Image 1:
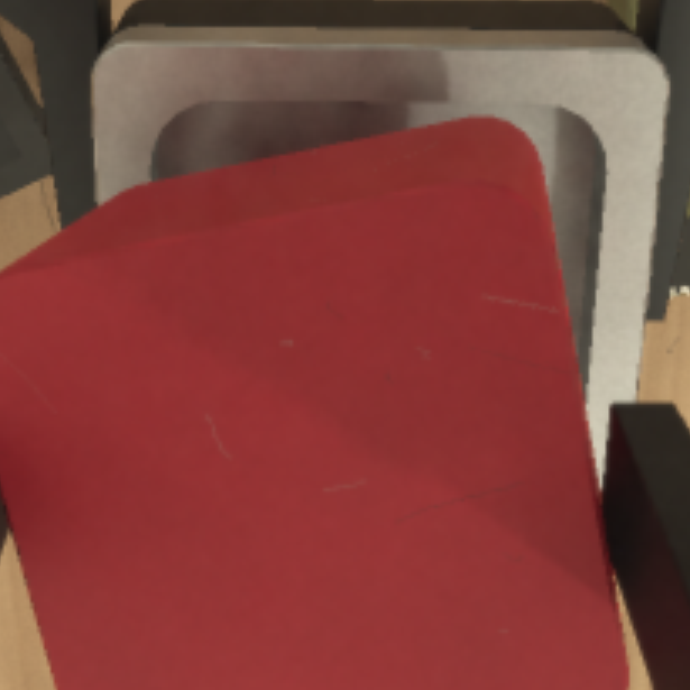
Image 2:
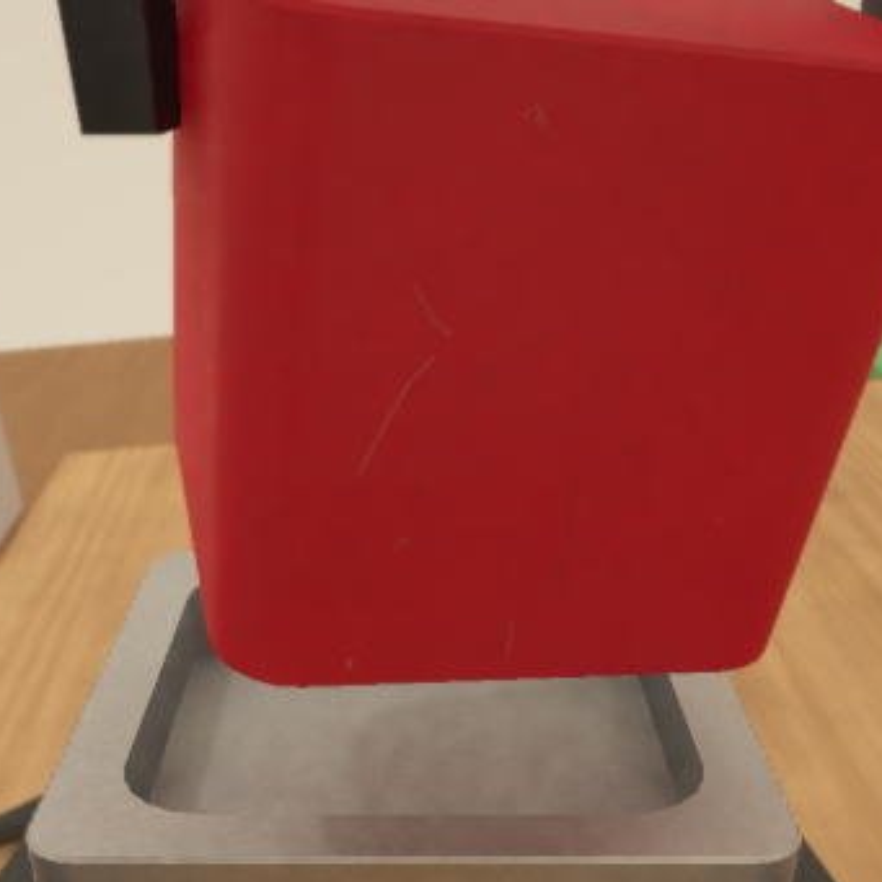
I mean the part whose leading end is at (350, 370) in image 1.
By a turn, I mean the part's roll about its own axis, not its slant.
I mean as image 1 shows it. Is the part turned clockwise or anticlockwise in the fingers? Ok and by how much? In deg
13 degrees anticlockwise

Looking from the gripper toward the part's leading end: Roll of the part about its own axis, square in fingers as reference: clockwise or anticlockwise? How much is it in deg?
13 degrees anticlockwise

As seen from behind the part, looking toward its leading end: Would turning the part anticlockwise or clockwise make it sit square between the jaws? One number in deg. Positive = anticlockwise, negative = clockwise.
-13

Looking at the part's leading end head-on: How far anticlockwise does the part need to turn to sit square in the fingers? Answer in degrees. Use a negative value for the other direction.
+13
